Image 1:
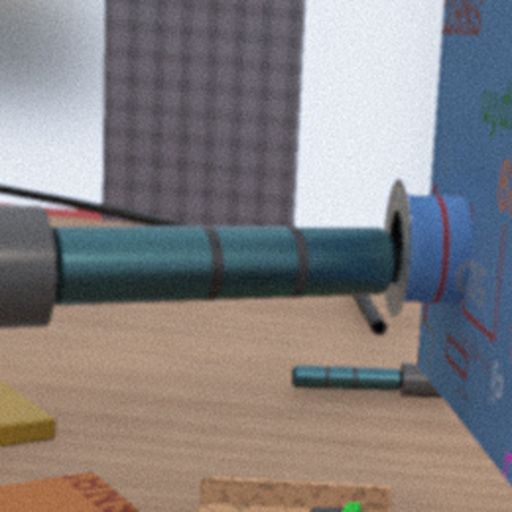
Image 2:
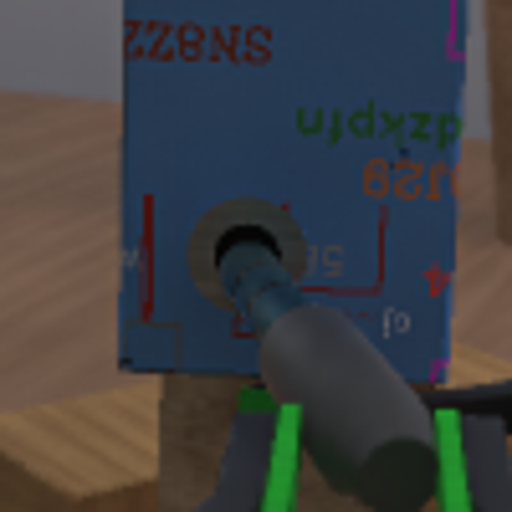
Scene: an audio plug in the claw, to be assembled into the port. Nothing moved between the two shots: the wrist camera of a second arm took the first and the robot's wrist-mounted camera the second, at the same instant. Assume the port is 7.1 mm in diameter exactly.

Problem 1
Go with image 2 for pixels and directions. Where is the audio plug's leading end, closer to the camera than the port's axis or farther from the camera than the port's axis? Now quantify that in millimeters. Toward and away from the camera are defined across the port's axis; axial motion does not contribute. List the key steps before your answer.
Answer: Image 2: leading end at (246, 269), port at (247, 256)
Image 1: leading end at (387, 260), port at (396, 247)
Let g be the gap along the axis, d the offset away from image 2's camera, and s the offset to the right in image 2
s ≈ 0.3 mm
In image 2 it looks 1.3 mm out along the axis: 0.26 g + 0.97 d = 1.3
In image 1 it looks 0.8 mm out along the axis: 0.98 g + 0.08 d - 0.18 s = 0.8
Solving: g = 0.8 mm, d = 1.1 mm
So: 1.1 mm farther
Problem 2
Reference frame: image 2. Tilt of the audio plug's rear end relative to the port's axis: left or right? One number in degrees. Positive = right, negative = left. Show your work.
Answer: Leading end at (246, 269)
50 mm back along its center line: (369, 435)
If it were straight, that would be at (195, 434)
The difference has a component of 166.7 px right
At about 12.92 px/mm, that's 166.7 / 12.92 = 12.9 mm
Its rear end leans asin(12.9 / 50) = 15° that way, so its leading end points left
So: 15
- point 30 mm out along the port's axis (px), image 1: (45, 233)
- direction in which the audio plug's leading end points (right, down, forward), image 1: [0.83, -0.04, 0.56]
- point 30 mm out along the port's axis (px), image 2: (221, 339)
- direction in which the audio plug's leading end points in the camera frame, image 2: [-0.27, -0.19, 0.94]
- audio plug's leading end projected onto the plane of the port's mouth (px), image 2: (247, 267)
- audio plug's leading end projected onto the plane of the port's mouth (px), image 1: (395, 261)
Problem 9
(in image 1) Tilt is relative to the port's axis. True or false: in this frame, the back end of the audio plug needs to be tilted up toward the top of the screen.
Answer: True
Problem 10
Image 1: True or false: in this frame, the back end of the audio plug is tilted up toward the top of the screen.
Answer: False
